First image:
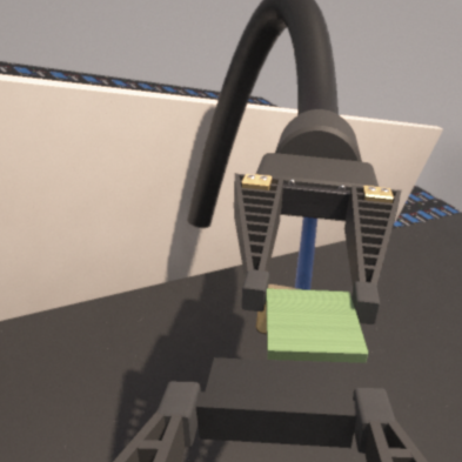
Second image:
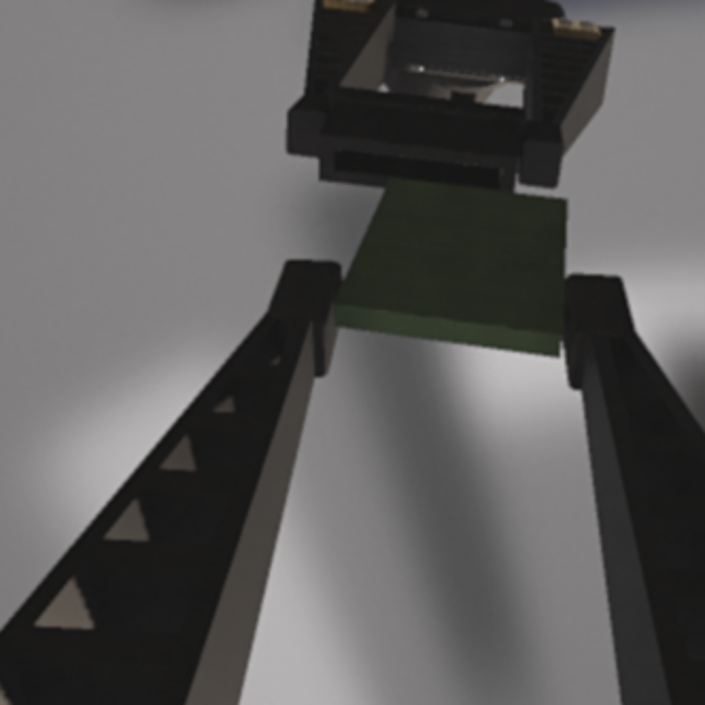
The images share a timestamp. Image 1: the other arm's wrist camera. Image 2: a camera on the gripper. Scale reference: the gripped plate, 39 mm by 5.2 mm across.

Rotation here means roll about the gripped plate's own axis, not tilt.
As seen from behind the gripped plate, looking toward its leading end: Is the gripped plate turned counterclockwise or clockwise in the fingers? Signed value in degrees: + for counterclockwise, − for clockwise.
0
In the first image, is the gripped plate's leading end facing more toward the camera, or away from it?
toward
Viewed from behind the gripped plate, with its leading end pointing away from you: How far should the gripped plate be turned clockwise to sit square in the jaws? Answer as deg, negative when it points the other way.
0
